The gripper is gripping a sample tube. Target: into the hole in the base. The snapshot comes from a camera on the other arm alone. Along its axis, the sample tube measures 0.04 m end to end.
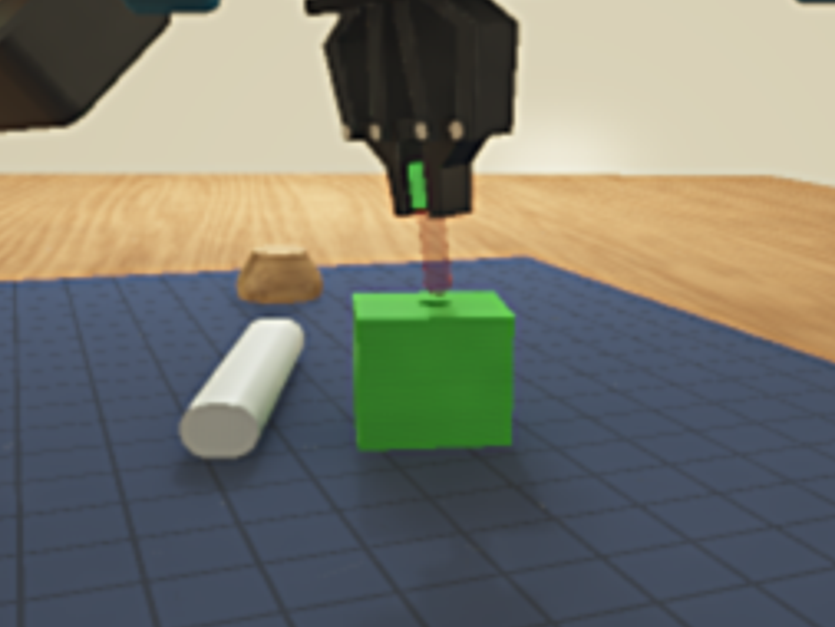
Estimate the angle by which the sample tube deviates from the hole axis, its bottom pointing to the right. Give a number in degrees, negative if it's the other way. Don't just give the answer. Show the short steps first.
Bottom at [439, 296]
20 mm back along its center line: [432, 230]
If it were straight, that would be at [440, 230]
The difference has a component of 7.4 px to the left
At about 3.36 px/mm, that's 7.4 / 3.36 = 2.2 mm
Its rear end leans asin(2.2 / 20) = 6° that way, so its bottom points to the right
So: 6
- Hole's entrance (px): [434, 303]
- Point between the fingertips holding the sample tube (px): [433, 215]
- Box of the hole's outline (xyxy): [417, 299, 451, 306]
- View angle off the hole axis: 79°
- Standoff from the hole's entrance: 2.3 mm
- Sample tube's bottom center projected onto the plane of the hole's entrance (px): [439, 303]
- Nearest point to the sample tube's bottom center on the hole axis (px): [434, 295]
